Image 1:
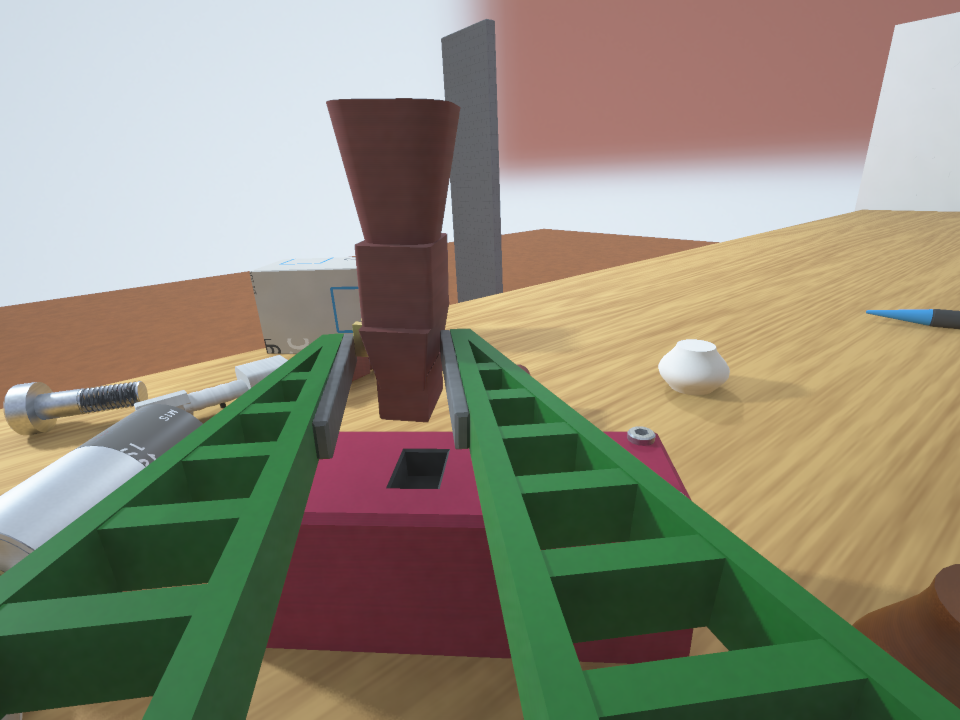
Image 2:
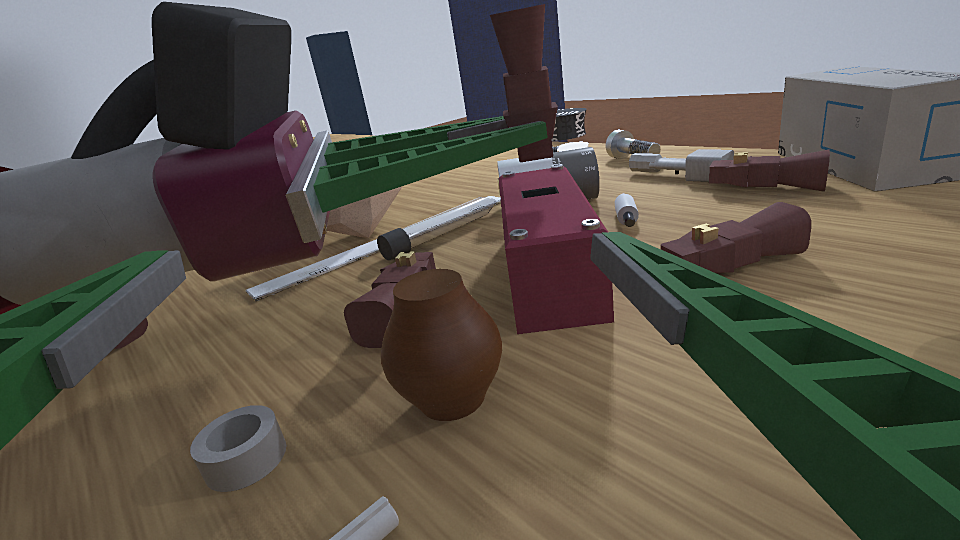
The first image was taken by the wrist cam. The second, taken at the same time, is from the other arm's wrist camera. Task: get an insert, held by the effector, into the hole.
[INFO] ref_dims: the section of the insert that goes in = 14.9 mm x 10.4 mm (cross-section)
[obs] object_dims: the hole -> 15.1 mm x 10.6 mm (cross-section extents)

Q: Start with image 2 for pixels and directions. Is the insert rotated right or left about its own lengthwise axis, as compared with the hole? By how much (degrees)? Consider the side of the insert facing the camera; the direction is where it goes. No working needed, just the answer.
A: 2 deg left

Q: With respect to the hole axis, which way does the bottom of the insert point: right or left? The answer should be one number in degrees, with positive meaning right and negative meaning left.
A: 1

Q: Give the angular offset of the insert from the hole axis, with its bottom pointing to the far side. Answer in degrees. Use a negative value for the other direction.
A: 3

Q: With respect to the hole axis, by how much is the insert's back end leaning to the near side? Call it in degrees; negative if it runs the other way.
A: 3

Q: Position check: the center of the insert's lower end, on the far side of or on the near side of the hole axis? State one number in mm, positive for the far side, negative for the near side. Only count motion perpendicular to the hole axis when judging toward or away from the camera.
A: 0.0

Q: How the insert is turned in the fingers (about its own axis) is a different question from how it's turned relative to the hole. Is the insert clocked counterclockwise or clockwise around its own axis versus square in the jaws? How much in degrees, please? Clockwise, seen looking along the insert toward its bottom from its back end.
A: 15 deg clockwise
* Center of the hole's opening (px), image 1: (420, 467)
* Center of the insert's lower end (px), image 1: (413, 405)
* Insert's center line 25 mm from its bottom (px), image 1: (407, 293)
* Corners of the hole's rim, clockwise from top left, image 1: (404, 449), (447, 450), (437, 487), (389, 486)
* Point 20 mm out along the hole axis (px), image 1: (411, 388)
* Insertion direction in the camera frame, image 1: [0.05, 0.93, 0.36]
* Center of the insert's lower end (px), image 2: (535, 157)
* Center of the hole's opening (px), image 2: (539, 192)
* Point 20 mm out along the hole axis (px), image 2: (534, 148)
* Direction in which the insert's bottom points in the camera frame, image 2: [0.18, 0.87, 0.45]
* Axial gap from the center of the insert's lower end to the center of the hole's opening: 16.0 mm
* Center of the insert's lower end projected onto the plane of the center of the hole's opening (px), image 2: (539, 192)
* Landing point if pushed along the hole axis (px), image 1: (419, 467)
